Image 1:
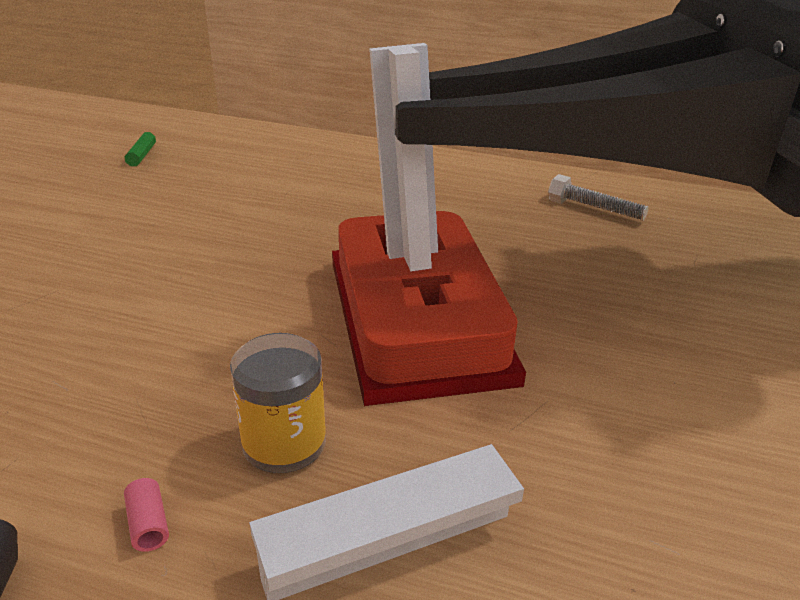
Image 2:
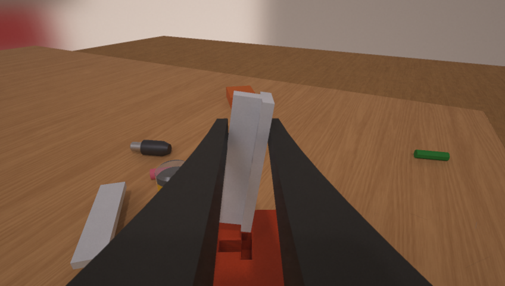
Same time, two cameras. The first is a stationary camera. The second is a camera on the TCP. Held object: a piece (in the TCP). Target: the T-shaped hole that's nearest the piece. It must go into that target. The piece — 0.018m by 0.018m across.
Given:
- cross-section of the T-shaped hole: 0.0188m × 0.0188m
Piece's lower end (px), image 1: (416, 259)
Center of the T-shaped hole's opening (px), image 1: (431, 288)
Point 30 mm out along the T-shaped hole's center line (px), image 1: (434, 216)
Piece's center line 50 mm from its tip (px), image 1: (406, 120)
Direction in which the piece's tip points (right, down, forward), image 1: [0.07, 0.88, 0.46]
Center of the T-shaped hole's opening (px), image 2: (235, 244)
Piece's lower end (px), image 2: (234, 219)
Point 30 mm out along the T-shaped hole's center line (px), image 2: (233, 204)
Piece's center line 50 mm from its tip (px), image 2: (246, 139)
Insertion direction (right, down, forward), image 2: [0.00, 0.88, 0.48]
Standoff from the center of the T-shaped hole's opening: 13.3 mm
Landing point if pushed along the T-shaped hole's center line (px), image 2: (235, 236)
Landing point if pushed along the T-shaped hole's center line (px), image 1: (414, 290)
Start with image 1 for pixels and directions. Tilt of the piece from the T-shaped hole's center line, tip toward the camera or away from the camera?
Toward
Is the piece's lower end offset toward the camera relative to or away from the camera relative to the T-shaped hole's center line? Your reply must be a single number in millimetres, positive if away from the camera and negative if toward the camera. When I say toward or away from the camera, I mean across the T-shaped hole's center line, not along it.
-1.7
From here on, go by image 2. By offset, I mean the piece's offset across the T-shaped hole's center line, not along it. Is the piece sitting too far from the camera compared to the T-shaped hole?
Yes
